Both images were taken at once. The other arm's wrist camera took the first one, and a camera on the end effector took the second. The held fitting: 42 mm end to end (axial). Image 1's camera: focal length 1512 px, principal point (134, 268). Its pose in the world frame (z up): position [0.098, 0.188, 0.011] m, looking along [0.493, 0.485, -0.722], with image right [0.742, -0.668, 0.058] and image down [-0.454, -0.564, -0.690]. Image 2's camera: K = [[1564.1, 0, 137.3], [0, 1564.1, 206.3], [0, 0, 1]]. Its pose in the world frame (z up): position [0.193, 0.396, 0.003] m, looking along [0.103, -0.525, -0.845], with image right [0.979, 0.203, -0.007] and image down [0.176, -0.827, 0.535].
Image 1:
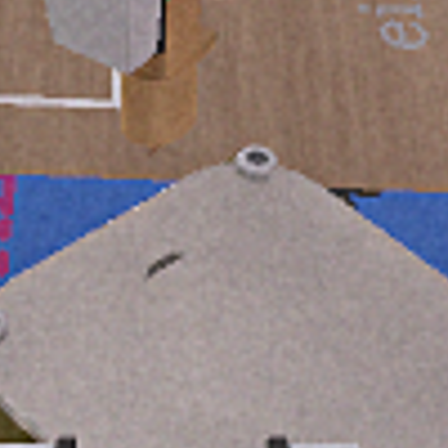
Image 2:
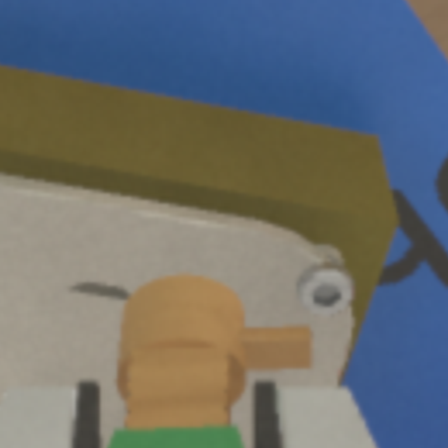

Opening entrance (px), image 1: (163, 262)
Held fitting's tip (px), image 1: (159, 143)
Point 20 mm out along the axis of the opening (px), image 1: (174, 160)
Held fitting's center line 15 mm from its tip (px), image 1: (159, 61)
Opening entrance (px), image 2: (102, 290)
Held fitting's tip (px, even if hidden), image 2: (184, 291)
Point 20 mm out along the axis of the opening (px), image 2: (98, 400)
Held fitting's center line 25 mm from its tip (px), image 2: (179, 434)
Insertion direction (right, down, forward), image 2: [0.01, -0.53, 0.85]
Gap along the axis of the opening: 12.0 mm
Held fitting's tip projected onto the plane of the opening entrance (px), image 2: (182, 230)
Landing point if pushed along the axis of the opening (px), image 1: (153, 203)

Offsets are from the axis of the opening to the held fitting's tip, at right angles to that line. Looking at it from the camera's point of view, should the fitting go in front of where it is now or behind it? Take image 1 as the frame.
front

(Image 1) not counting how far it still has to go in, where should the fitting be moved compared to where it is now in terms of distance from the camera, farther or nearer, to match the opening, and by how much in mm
nearer, 12.1 mm

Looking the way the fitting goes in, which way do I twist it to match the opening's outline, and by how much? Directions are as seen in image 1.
Clockwise, 16°

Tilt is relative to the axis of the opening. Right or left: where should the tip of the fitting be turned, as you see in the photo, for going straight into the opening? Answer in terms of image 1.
left

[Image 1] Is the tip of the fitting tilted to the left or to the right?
The tip is tilted to the right.

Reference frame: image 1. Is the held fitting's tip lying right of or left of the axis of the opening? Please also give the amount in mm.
Left, 2.4 mm

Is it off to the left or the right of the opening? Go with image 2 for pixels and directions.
right
